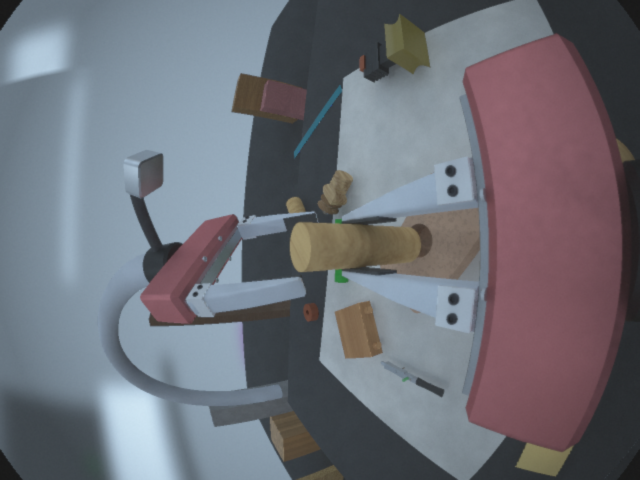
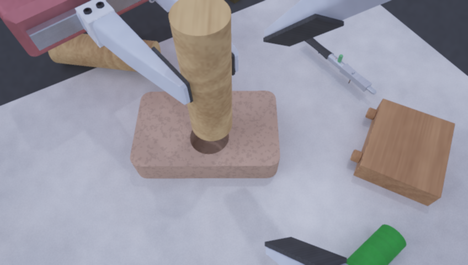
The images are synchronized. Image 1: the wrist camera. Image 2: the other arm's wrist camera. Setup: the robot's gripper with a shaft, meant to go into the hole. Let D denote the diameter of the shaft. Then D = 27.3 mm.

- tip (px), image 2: [211, 123]
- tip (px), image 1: [406, 244]
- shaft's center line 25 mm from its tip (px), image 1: [384, 245]

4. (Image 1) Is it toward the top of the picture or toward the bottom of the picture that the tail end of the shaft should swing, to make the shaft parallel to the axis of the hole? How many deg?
1° up
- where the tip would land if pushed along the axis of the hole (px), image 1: [418, 244]
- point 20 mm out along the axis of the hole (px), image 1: [403, 240]

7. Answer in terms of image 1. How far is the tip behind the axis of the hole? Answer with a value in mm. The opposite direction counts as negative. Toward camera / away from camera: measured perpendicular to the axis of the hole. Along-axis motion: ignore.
+0.4
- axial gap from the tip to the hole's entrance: 14.9 mm
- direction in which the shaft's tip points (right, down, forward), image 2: [0.00, 0.51, 0.86]
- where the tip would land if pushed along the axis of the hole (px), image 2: [213, 134]

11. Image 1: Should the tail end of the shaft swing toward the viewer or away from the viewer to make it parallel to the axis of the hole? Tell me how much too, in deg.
1° toward

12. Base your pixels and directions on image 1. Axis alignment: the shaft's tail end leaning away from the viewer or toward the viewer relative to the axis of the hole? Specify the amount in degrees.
1° away
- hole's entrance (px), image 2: [209, 136]
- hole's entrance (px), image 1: [418, 240]
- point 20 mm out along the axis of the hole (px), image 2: [206, 121]
